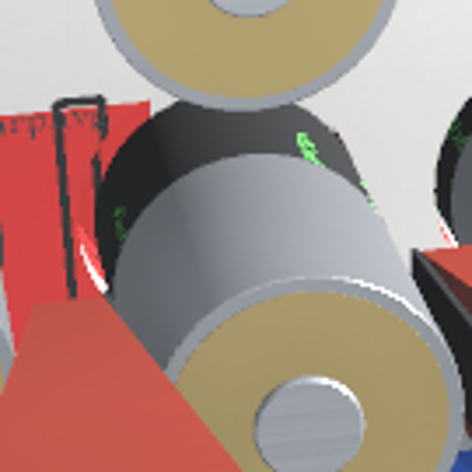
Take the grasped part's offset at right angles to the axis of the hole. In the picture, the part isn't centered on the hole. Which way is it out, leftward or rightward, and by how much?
Rightward, 0.8 mm
